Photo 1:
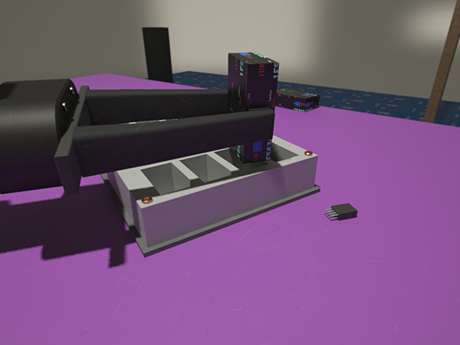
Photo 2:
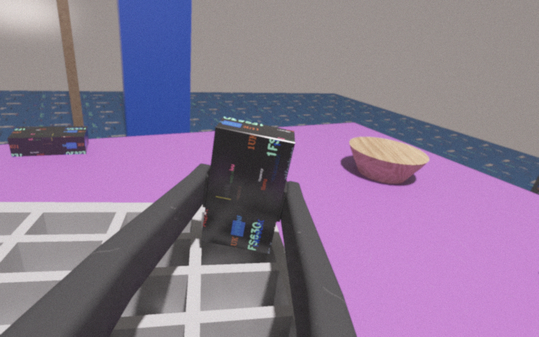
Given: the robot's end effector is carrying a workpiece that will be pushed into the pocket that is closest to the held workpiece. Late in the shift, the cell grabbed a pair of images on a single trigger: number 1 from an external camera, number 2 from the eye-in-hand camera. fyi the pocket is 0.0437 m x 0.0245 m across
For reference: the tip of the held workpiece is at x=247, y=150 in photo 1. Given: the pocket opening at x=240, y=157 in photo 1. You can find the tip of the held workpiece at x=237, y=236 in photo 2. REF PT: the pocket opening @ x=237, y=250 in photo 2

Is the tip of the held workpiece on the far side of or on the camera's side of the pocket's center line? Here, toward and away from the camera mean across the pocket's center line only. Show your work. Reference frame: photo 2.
Photo 2: lower end at x=237, y=236, pocket at x=237, y=250
Photo 1: lower end at x=247, y=150, pocket at x=240, y=157
Let g be the gap along the axis, d the offset away from photo 2's camera, and s the offset to the right in photo 2
s ≈ -0.8 mm
In photo 2 it looks 7.9 mm out along the axis: 0.78 g + 0.63 d = 7.9
In photo 1 it looks 5.7 mm across the axis (right is positive): 0.91 d + 0.42 s = 5.7
Solving: g = 4.8 mm, d = 6.6 mm
So: Far side
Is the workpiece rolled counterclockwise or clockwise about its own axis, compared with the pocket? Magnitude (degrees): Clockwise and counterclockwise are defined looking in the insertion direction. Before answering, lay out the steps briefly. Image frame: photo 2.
Across its lower end, its midline runs from x=205, y=230 to x=270, y=243
Matched to the pocket, that would run from x=204, y=235 to x=269, y=238
So it's rolled about 14° clockwise
So: 14° clockwise
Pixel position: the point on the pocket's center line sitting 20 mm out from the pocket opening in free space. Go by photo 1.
x=240, y=133
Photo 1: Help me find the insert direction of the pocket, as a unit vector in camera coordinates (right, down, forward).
[0.01, 0.89, 0.45]
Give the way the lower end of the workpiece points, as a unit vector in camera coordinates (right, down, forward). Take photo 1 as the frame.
[-0.02, 0.86, 0.50]
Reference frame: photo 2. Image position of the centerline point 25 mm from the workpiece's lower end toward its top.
x=244, y=202
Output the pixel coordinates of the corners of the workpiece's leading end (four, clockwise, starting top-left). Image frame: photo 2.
x=209, y=221, x=270, y=233, x=269, y=254, x=200, y=241
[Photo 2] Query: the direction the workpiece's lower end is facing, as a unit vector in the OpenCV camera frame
[-0.19, 0.90, 0.39]
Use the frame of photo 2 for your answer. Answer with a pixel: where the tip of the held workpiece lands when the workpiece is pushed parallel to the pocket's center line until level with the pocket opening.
x=237, y=243
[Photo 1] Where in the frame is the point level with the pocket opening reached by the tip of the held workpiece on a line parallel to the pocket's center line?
x=247, y=156
